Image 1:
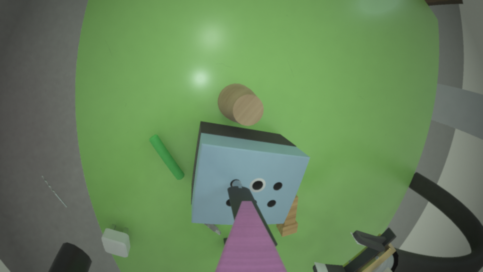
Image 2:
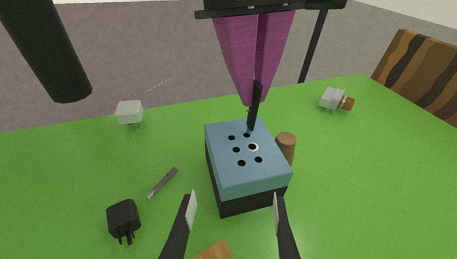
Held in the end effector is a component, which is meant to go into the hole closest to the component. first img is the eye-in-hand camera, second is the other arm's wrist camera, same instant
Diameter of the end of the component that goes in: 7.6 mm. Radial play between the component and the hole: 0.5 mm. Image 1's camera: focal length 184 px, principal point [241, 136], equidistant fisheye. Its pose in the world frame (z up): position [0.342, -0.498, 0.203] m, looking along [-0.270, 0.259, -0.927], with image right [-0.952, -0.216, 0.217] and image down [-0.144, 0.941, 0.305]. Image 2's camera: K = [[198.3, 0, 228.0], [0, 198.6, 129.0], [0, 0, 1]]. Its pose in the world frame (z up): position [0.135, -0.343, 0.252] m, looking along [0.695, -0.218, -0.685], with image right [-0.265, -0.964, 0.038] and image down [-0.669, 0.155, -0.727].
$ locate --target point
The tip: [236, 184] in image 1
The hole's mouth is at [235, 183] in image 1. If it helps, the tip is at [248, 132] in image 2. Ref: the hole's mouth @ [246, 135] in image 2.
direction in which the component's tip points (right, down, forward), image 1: [-0.20, -0.26, 0.95]
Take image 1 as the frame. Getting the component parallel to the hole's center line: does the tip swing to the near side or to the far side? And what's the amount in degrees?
3° to the near side
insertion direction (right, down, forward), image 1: [-0.22, -0.30, 0.93]
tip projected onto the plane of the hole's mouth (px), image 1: [235, 181]
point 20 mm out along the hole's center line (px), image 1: [240, 197]
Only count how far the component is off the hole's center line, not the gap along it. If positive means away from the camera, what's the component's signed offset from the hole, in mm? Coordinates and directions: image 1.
-2 mm
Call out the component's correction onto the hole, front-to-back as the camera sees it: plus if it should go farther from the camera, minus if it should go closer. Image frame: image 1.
+2 mm
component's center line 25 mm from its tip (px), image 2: [251, 116]
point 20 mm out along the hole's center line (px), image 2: [248, 123]
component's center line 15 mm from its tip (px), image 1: [240, 193]
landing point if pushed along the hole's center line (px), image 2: [248, 134]
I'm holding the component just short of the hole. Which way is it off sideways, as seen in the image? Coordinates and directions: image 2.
Right.
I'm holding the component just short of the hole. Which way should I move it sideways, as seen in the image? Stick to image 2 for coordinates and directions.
Left.
